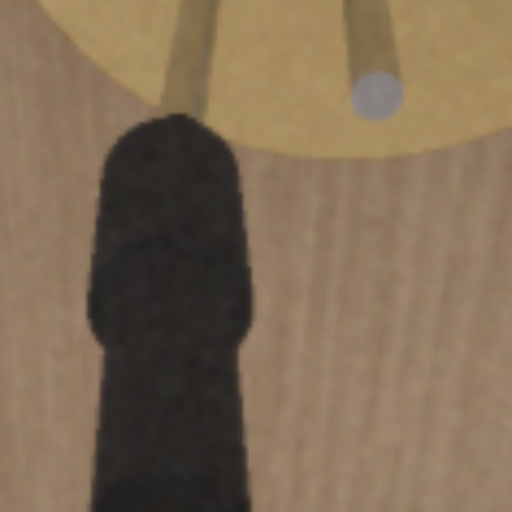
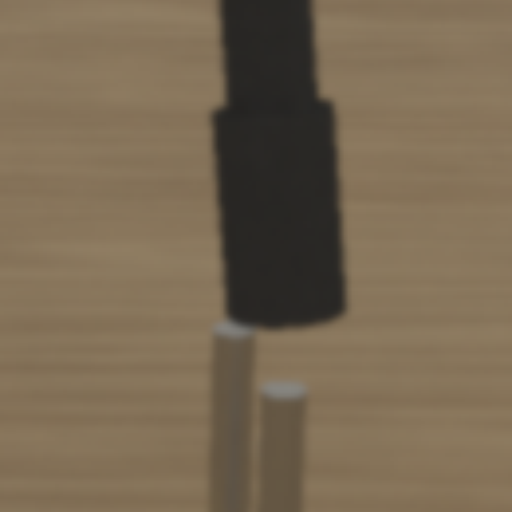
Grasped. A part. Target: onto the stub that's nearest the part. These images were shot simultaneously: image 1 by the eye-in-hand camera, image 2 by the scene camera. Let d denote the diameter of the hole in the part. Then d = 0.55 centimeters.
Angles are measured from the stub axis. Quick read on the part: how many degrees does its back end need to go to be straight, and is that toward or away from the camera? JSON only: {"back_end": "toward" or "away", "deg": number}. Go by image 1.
{"back_end": "away", "deg": 6}
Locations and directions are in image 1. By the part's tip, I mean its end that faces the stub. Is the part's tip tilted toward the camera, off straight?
No.
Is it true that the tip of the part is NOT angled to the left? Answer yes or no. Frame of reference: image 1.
no
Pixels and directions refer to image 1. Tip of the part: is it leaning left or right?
Left.
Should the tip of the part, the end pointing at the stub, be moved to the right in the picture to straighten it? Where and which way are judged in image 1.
Yes
